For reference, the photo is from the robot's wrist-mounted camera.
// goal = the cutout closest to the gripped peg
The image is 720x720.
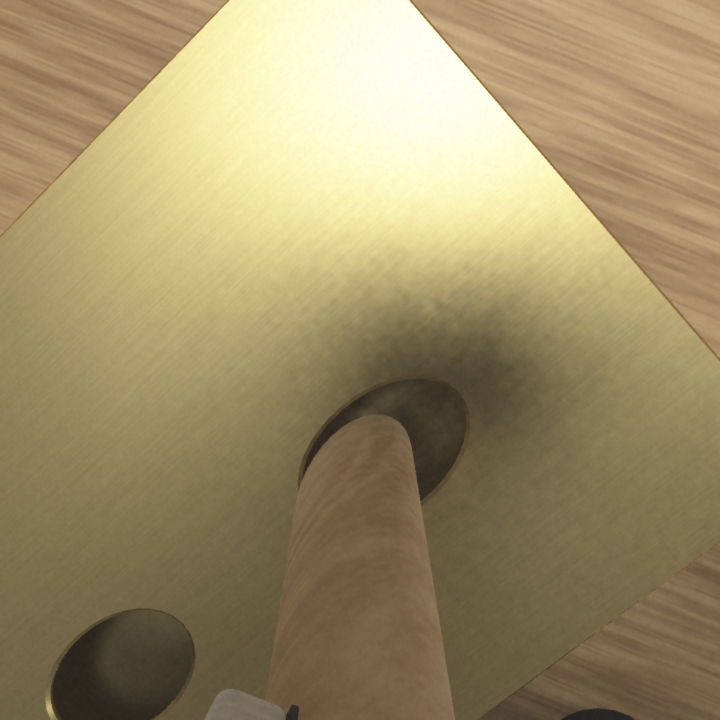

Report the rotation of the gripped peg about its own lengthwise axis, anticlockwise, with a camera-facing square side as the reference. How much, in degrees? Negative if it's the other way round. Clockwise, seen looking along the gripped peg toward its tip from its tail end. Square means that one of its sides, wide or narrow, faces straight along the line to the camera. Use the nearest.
-25
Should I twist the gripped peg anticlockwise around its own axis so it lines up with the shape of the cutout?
No
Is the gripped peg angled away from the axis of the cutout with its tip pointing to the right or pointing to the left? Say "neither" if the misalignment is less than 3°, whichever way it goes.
Left
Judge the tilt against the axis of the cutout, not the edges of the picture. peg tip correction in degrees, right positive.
7
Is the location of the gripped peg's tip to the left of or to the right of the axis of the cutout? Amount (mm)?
3.3 mm left
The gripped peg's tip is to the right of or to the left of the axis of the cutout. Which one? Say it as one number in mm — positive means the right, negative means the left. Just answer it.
-3.3
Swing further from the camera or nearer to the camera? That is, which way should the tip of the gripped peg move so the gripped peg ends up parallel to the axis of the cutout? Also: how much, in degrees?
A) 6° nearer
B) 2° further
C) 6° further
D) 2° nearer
C
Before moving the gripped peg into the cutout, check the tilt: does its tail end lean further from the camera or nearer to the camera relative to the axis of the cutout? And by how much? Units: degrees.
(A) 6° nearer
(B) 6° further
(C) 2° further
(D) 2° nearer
B
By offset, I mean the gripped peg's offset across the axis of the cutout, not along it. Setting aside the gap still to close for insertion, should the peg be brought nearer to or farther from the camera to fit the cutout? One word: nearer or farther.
nearer
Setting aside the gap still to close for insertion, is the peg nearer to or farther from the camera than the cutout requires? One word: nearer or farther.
farther
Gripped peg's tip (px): [352, 490]
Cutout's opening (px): [382, 456]
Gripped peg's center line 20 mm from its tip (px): [351, 554]
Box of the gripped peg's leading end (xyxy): [294, 414, 412, 561]
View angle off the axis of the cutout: 17°
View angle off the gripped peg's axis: 27°
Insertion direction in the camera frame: [0.10, -0.18, 0.98]
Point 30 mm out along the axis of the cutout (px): [366, 522]
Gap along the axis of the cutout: 5.2 mm
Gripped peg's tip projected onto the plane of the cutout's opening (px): [355, 479]
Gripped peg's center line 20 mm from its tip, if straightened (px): [337, 537]
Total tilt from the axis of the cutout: 9°
